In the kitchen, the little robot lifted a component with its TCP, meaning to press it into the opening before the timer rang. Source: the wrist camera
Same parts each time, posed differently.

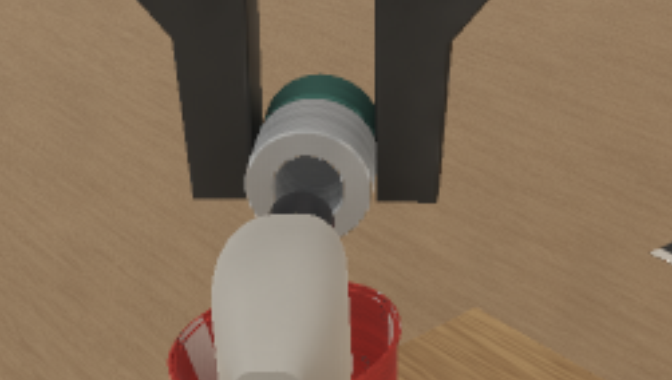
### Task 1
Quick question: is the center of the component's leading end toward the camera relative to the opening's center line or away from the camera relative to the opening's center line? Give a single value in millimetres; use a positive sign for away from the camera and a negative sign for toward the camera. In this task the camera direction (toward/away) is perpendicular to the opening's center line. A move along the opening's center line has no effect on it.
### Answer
0.0
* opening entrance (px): (308, 189)
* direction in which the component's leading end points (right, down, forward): [-0.01, -0.51, 0.86]
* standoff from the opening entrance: 9.6 mm

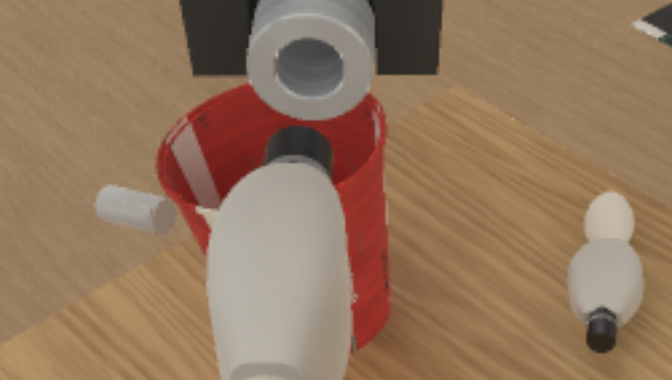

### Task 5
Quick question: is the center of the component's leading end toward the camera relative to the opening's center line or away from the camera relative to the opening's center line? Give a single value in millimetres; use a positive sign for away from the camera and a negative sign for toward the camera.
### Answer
-0.1
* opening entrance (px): (309, 69)
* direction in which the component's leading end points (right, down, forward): [0.00, -0.66, 0.75]
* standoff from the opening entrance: 21.2 mm

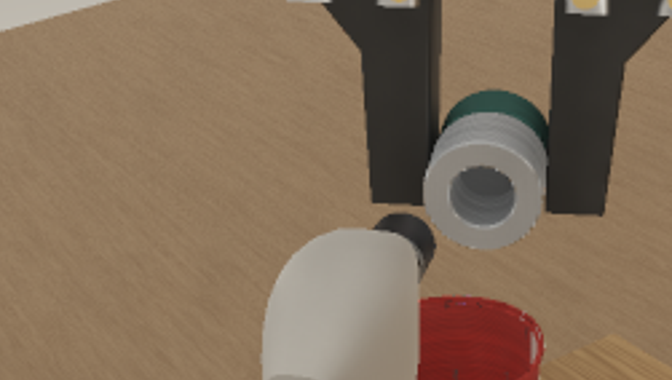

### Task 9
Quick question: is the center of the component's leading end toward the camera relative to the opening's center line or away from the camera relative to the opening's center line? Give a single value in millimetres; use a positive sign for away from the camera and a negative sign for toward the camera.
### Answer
-0.8
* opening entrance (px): (482, 197)
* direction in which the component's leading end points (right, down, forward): [0.24, -0.46, 0.86]
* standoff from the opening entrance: 22.4 mm

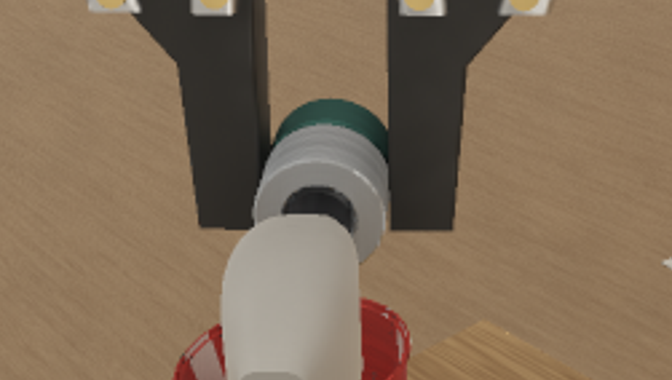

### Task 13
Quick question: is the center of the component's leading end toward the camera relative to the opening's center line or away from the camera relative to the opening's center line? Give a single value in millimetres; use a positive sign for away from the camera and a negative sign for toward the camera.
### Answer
0.0
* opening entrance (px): (319, 219)
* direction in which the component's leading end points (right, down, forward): [0.03, -0.51, 0.86]
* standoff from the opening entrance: 0.1 mm

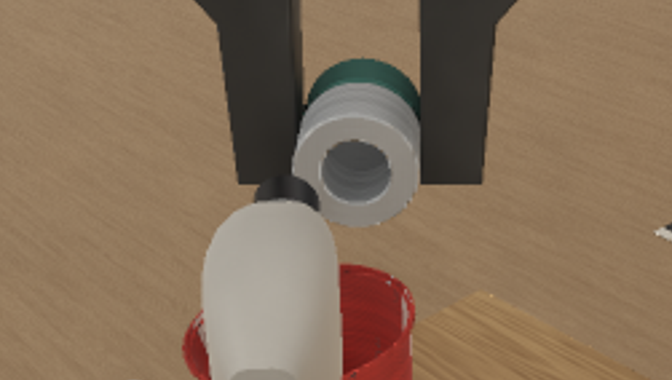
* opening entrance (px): (355, 173)
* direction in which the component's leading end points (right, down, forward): [-0.04, -0.55, 0.83]
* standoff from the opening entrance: 11.9 mm

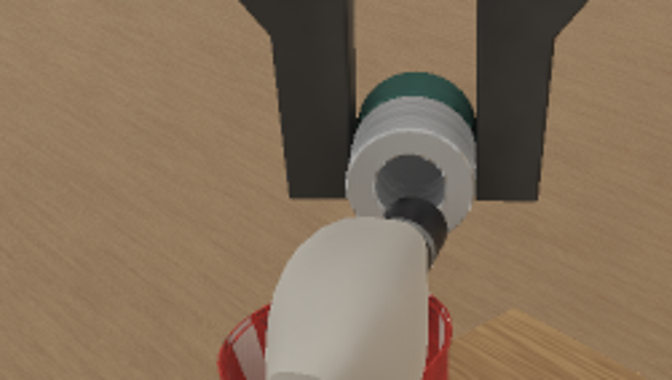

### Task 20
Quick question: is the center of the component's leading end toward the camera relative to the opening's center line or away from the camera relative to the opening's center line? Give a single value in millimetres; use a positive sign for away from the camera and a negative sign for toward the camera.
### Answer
1.3
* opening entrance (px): (410, 188)
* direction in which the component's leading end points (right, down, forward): [0.27, -0.50, 0.83]
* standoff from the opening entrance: 8.8 mm

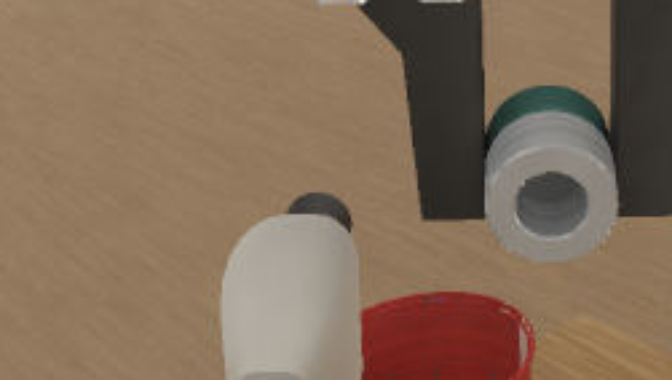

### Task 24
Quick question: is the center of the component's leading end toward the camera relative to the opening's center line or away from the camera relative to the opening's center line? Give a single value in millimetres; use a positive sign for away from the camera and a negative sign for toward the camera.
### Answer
5.2
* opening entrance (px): (551, 206)
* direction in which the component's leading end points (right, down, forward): [0.03, -0.51, 0.86]
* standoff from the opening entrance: 0.1 mm

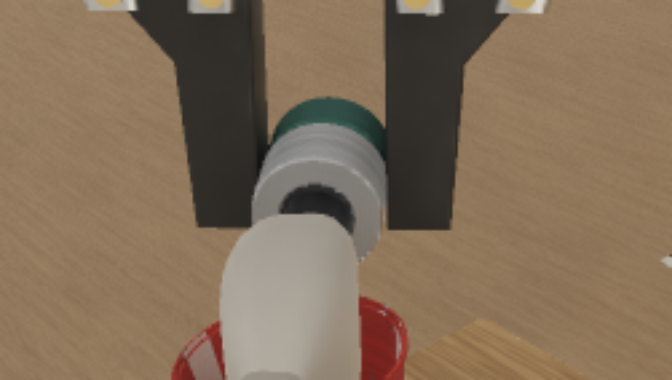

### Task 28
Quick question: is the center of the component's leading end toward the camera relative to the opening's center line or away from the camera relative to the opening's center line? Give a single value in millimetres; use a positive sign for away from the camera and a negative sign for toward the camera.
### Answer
0.0
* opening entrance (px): (316, 218)
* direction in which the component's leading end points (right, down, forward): [0.03, -0.51, 0.86]
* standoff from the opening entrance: 0.2 mm
